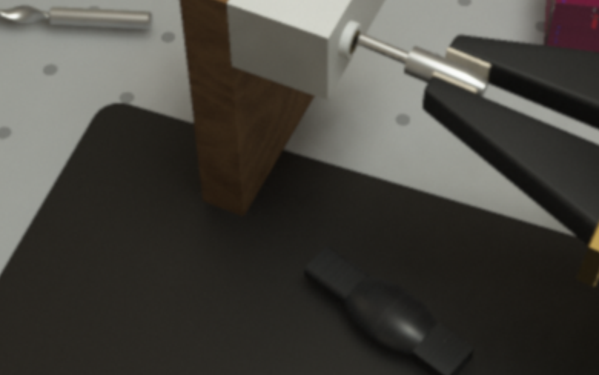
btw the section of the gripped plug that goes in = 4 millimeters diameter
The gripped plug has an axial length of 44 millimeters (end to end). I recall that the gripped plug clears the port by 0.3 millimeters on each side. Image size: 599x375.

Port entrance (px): [354, 42]
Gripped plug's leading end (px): [358, 38]
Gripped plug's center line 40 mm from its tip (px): [473, 86]
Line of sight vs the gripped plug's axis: 77°
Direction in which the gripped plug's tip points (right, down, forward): [-0.90, -0.39, 0.19]
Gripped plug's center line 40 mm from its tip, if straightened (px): [476, 78]
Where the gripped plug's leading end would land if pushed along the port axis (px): [354, 36]
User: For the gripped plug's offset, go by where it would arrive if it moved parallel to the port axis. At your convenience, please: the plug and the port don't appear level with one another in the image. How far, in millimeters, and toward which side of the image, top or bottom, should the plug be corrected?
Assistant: Toward the bottom, 1.5 mm
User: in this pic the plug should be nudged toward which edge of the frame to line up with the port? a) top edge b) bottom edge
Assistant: b
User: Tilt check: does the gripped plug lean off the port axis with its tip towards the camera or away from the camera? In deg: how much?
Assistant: Towards, 1°
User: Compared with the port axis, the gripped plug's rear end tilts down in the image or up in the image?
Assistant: Down
